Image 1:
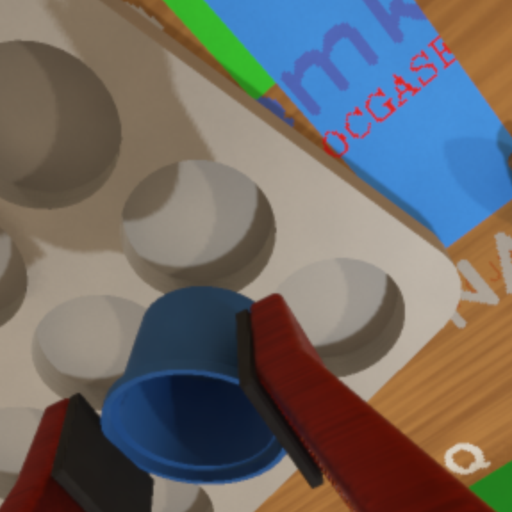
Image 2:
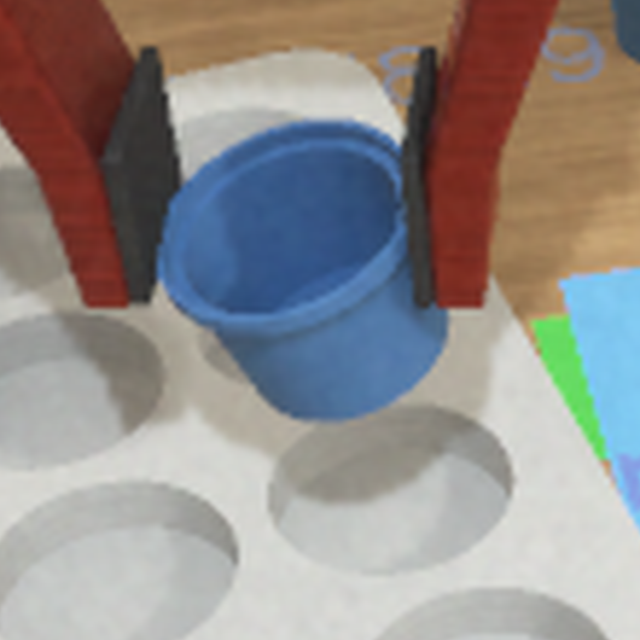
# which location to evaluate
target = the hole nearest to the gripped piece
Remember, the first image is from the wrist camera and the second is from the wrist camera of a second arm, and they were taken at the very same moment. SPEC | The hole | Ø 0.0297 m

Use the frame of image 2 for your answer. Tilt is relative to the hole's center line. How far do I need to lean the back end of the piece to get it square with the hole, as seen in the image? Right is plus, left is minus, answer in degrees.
14°

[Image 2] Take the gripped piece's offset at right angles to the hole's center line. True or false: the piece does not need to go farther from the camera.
False

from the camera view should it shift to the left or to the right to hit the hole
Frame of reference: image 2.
to the right

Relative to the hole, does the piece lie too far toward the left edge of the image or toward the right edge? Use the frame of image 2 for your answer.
It lies too far toward the left edge.

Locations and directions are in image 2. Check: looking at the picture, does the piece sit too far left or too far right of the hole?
Too far left

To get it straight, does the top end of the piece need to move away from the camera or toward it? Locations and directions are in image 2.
Away

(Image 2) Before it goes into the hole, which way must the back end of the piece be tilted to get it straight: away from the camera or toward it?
The back end must be tilted 5° away from the camera.
